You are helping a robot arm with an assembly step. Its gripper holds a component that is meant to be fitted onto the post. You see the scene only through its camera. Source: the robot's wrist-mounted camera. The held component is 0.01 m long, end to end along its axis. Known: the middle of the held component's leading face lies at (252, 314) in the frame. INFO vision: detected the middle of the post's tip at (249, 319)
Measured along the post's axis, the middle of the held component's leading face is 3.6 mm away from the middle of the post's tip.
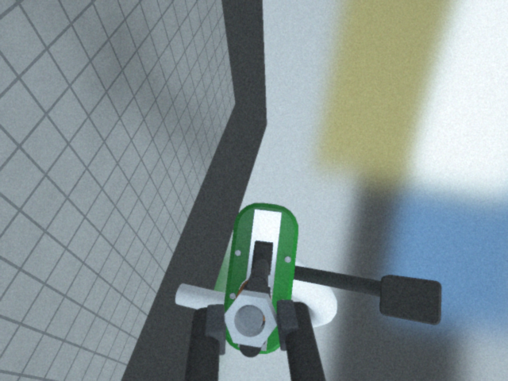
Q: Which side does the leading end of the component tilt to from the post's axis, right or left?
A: Right
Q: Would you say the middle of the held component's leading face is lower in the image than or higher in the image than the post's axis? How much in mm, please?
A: 3.2 mm higher
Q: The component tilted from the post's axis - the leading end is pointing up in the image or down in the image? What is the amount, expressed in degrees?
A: 0°
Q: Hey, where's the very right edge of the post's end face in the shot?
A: (262, 319)
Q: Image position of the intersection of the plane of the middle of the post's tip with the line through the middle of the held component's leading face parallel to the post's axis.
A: (253, 312)
